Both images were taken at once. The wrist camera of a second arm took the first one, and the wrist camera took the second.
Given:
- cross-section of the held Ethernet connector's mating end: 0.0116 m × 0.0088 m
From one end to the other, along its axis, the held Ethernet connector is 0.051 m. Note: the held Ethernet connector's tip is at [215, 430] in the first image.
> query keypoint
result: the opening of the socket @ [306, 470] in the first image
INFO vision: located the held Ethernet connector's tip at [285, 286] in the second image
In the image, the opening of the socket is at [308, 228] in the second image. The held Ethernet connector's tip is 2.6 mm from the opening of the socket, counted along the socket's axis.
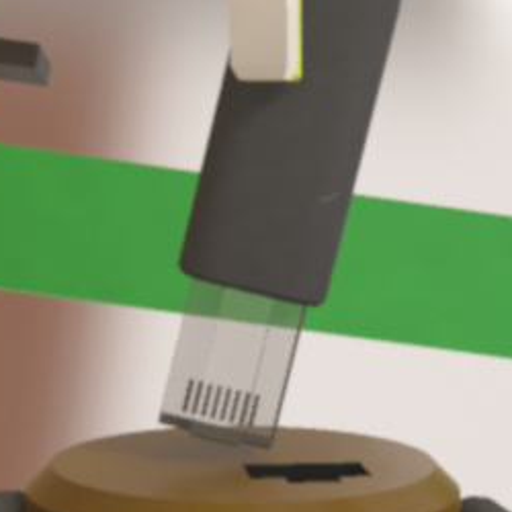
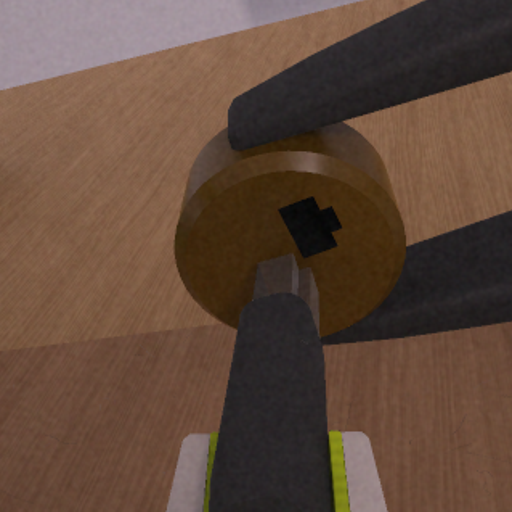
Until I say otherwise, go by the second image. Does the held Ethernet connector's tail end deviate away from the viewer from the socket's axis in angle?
No

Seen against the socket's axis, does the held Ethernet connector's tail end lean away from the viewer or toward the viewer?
Toward

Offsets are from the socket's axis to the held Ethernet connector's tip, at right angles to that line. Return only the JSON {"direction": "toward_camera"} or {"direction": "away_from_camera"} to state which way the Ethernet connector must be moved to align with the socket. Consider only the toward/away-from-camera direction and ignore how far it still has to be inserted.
{"direction": "toward_camera"}

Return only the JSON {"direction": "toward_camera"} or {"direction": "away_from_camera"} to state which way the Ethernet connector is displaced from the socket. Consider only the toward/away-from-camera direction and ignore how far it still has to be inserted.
{"direction": "away_from_camera"}

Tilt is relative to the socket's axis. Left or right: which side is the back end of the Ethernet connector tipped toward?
Left

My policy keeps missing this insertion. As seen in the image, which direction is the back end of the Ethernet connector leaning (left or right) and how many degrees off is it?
Left, 2 degrees

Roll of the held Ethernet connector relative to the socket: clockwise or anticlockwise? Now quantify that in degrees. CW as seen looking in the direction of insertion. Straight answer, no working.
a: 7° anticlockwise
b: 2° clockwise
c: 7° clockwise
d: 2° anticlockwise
c

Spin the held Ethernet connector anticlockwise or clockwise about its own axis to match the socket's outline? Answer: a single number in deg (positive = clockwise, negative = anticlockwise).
-7

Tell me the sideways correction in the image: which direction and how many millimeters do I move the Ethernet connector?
Right, 5 mm
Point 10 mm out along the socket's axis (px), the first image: [307, 368]
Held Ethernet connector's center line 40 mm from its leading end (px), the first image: [311, 42]
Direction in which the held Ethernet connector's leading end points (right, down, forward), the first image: [-0.24, 0.96, 0.11]
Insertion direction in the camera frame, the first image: [-0.01, 0.99, 0.10]
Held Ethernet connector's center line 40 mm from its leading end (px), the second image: [273, 467]
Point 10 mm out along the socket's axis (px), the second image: [311, 267]
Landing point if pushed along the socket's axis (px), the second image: [284, 276]
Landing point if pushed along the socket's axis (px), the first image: [214, 455]
